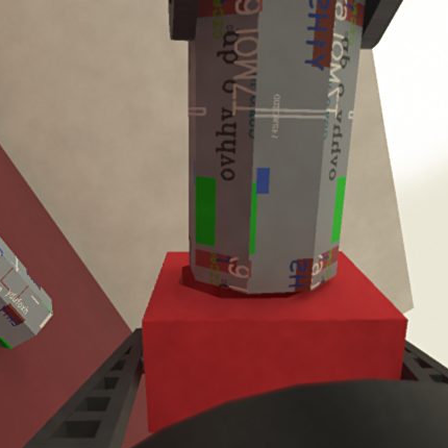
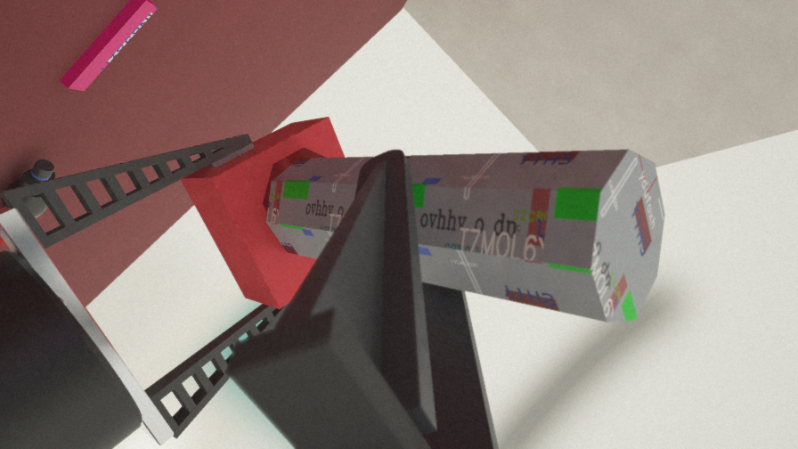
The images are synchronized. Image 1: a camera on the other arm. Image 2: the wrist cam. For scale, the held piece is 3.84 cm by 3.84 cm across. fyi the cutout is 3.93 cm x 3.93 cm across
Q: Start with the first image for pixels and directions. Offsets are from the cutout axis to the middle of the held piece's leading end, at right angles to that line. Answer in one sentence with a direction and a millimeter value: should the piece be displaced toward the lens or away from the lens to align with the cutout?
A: It should be displaced 2.4 mm away from the lens.
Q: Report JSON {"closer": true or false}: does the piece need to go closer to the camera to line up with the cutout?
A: {"closer": false}
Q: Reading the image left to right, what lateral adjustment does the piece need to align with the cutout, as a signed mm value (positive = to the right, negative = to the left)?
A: -3.2 mm
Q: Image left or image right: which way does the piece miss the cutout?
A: Image right
